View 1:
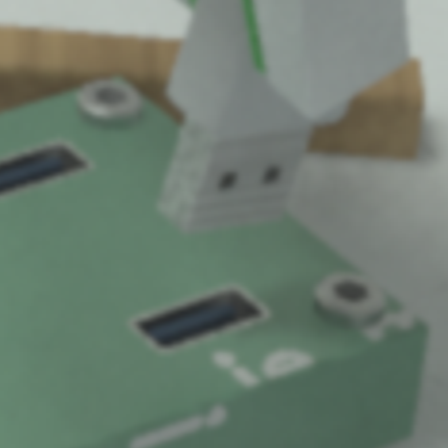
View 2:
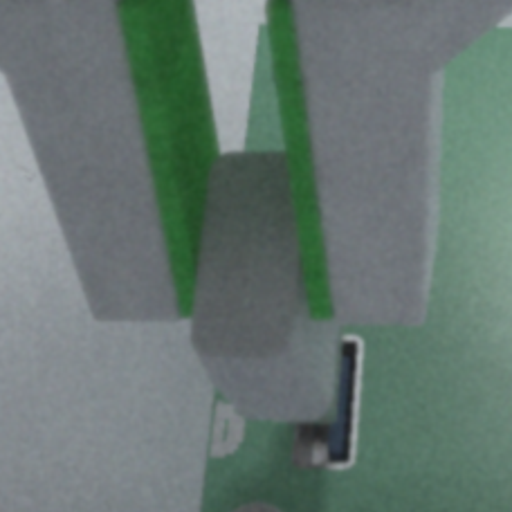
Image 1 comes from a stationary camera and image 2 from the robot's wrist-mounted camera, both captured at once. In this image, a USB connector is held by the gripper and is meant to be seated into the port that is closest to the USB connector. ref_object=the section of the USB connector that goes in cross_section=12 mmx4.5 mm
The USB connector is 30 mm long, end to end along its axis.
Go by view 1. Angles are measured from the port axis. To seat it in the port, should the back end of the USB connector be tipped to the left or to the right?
left
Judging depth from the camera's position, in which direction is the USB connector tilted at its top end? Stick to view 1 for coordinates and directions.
Away from the camera's position
